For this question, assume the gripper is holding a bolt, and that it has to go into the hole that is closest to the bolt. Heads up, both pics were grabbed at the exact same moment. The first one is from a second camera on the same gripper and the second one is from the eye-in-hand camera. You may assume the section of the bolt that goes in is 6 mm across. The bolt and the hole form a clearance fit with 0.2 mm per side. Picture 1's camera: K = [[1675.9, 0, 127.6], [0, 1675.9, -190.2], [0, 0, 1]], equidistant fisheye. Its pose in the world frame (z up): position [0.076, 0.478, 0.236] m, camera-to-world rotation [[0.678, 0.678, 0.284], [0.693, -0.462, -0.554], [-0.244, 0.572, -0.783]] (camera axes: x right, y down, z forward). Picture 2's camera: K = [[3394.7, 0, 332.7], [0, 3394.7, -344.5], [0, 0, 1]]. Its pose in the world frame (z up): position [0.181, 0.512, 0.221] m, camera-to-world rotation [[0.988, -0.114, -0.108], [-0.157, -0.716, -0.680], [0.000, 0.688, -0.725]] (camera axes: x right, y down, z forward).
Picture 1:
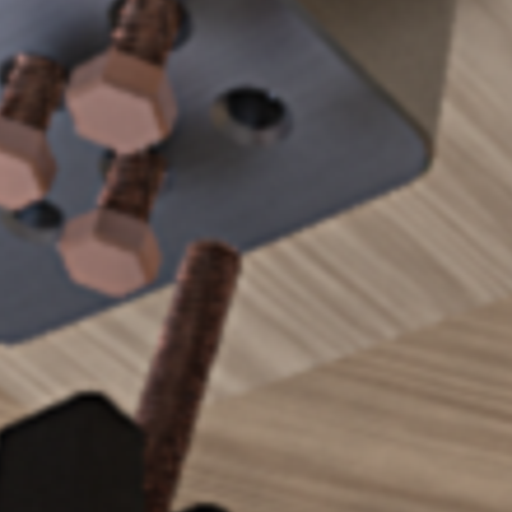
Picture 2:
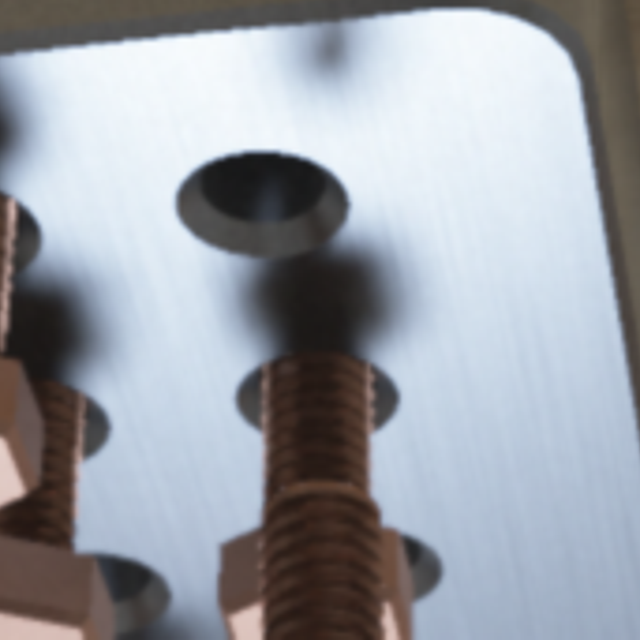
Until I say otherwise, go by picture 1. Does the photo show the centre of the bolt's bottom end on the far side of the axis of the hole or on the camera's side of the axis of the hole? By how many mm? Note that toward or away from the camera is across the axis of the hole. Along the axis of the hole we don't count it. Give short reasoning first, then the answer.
Picture 1: tip at x=214, y=255, hole at x=252, y=116
Picture 2: tip at x=320, y=510, hole at x=262, y=204
Let g be the gap along the axis, d the offset away from picture 1's camera, and s the offset to the right in picture 1
s ≈ 0.1 mm
In picture 1 it looks 14.5 mm out along the axis: 0.73 g + 0.68 d = 14.5
In picture 2 it looks 3.1 mm across the axis (right is positive): 0.75 d + 0.66 s = 3.1
Solving: g = 16.1 mm, d = 4.0 mm
Final answer: 4.0 mm to the far side
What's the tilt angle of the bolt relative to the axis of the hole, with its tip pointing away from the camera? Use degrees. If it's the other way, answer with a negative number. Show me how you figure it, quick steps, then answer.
Tip at x=214, y=255
20 mm back along its center line: x=165, y=419
If it were straight, that would be at x=169, y=416
The difference has a component of 3.8 px away from the camera
At about 5.66 px/mm, that's 3.8 / 5.66 = 0.7 mm
Its tail end leans asin(0.7 / 20) = 2° that way, so its tip points towards the camera
Final answer: -2
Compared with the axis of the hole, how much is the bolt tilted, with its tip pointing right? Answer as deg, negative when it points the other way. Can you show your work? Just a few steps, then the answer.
Tip at x=214, y=255
20 mm back along its center line: x=165, y=419
If it were straight, that would be at x=169, y=416
The difference has a component of 2.7 px left
At about 10.77 px/mm, that's 2.7 / 10.77 = 0.3 mm
Its tail end leans asin(0.3 / 20) = 1° that way, so its tip points right
Final answer: 1
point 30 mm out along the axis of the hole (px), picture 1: x=189, y=341
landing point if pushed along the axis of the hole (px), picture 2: x=321, y=236
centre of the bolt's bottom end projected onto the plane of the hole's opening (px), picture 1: x=246, y=141
